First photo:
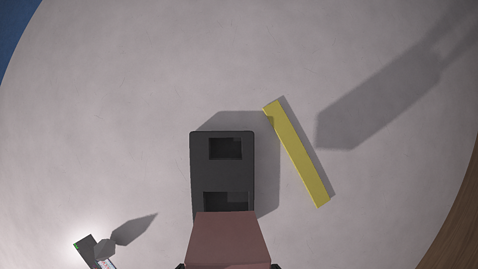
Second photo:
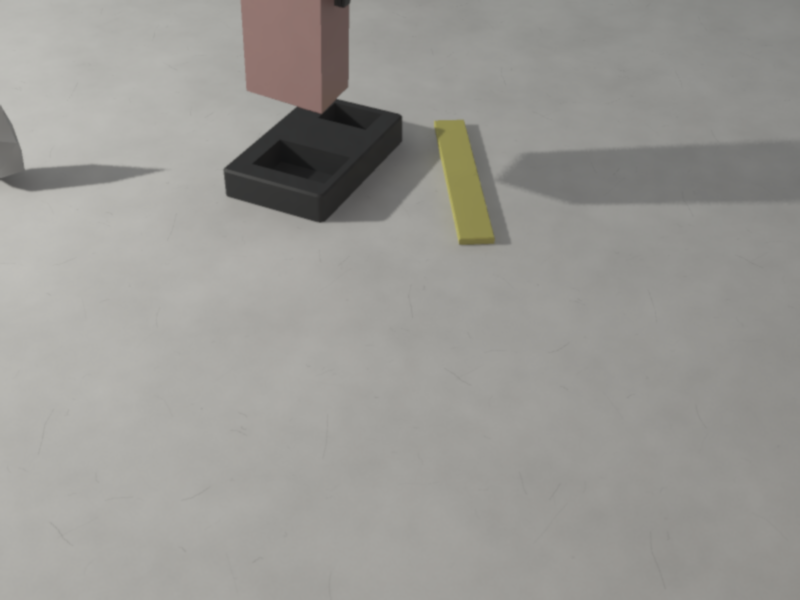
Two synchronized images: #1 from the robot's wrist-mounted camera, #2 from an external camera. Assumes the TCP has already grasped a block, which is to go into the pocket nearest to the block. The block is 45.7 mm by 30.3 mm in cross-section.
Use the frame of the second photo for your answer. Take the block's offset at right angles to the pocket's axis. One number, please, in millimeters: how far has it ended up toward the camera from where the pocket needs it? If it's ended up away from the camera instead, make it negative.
+2 mm
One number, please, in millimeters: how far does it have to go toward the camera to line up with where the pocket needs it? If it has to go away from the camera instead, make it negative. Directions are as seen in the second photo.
-2 mm
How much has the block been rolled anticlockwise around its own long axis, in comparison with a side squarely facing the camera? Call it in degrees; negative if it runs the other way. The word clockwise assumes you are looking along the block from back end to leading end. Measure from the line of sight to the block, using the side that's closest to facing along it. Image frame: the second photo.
-31
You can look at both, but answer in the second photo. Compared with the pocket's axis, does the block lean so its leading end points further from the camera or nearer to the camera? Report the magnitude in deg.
further, 4°
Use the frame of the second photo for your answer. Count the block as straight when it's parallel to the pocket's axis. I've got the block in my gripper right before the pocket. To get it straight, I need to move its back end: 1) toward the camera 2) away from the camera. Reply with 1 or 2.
2
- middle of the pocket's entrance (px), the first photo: (226, 206)
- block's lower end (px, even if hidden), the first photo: (225, 227)
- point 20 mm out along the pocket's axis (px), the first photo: (225, 213)
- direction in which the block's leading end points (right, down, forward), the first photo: [-0.08, -0.08, 0.99]
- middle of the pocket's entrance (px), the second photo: (301, 160)
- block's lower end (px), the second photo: (297, 90)
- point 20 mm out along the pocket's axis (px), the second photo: (299, 129)
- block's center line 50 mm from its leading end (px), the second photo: (295, 4)
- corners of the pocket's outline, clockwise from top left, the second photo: (251, 163), (279, 139), (350, 157), (324, 183)
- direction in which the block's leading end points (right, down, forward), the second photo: [-0.04, 0.73, 0.68]
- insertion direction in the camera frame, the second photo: [-0.01, 0.78, 0.62]
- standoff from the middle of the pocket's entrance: 45 mm
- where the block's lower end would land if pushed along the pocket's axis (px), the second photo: (301, 162)
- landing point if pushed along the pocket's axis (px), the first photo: (227, 208)
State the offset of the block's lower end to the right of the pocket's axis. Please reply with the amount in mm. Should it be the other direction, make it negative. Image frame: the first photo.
+2
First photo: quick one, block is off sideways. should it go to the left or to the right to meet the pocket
to the left
